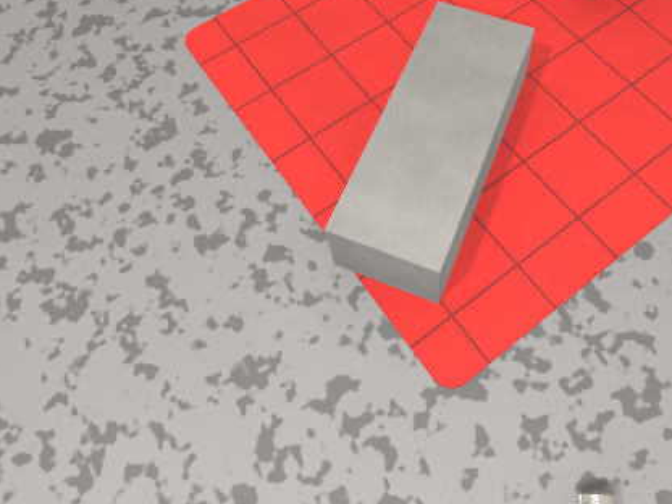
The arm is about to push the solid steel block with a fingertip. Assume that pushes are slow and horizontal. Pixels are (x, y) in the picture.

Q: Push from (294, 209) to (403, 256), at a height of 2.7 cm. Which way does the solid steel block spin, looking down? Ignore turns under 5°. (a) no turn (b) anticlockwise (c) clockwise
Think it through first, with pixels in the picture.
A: In the picture, it goes mostly right.
The center of mass is at (438, 142). Projected to the push's height, it's at (438, 136).
The push's line passes below the center of mass.
Pushing right, below the center of mass, turns it counterclockwise.
Answer: b
